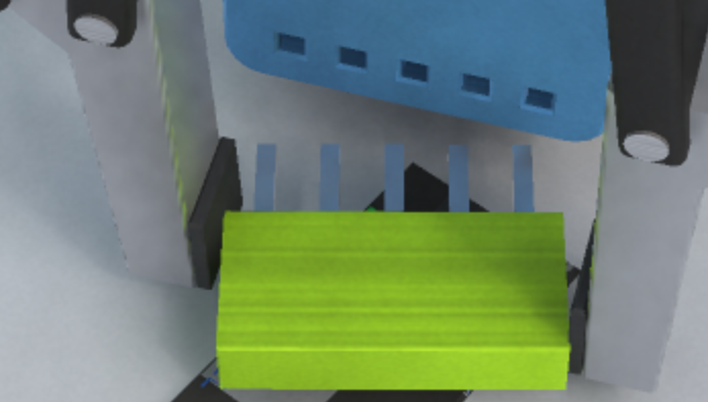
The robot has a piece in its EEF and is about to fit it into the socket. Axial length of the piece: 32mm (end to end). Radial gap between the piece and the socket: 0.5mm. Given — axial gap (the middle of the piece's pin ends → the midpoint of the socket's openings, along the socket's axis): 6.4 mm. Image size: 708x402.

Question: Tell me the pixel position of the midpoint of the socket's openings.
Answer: (413, 73)

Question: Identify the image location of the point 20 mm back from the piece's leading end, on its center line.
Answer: (393, 283)

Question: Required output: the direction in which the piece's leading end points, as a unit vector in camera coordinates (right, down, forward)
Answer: [0.00, -0.75, 0.66]

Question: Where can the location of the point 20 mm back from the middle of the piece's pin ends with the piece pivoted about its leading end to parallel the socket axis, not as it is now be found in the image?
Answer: (350, 276)

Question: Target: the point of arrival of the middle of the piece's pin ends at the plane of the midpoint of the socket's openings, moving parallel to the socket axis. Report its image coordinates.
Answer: (407, 111)

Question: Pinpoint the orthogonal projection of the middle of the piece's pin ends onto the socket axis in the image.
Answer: (399, 112)

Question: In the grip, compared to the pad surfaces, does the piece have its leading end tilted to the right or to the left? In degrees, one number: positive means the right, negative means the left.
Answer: -14.9

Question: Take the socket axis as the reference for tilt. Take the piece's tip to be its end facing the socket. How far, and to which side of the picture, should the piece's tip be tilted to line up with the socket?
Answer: 14.8° to the right

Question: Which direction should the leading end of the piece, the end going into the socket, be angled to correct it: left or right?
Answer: right

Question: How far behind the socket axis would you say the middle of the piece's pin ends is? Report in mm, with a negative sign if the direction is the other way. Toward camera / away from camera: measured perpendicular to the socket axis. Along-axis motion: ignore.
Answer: 7.7

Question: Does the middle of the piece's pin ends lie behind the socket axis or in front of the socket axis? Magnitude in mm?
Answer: 7.7 mm behind
